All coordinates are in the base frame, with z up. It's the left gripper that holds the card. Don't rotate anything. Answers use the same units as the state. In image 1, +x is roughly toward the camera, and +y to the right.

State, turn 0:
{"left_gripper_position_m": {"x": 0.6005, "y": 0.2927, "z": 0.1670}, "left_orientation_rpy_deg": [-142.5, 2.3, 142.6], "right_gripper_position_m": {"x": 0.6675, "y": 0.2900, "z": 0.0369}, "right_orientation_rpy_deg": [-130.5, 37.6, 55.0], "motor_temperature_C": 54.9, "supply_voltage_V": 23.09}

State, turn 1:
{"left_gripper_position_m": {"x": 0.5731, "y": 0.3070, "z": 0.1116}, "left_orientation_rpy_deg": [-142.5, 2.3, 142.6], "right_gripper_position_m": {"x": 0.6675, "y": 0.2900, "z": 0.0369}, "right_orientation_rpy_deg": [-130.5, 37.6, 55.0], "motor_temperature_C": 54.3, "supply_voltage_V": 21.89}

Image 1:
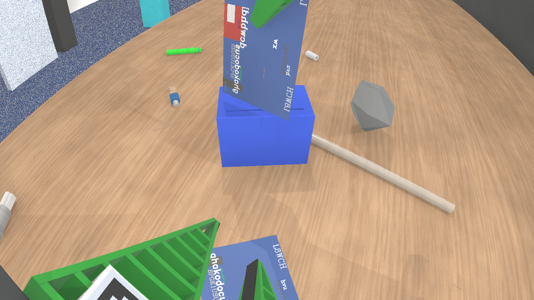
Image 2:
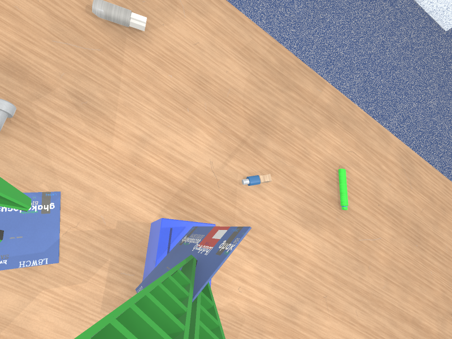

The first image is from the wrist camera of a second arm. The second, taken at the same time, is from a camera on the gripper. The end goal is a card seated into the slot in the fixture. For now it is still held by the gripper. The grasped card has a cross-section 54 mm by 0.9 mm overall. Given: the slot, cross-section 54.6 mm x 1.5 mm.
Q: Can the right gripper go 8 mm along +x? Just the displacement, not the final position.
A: {"x": 0.0080, "y": 0.0000, "z": 0.0000}
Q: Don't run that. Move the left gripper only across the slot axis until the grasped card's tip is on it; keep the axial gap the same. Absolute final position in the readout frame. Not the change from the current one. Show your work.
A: Now at {"x": 0.5731, "y": 0.3070, "z": 0.1116}
Move by {"x": -0.0022, "y": 0.0078, "z": 0.0000}
x: 0.5731 - 0.0022 = 0.5709
y: 0.3070 + 0.0078 = 0.3148
z: 0.1116 + 0.0000 = 0.1116
Answer: {"x": 0.5709, "y": 0.3148, "z": 0.1116}
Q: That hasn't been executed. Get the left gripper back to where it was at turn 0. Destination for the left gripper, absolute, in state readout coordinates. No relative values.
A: {"x": 0.6005, "y": 0.2927, "z": 0.1670}
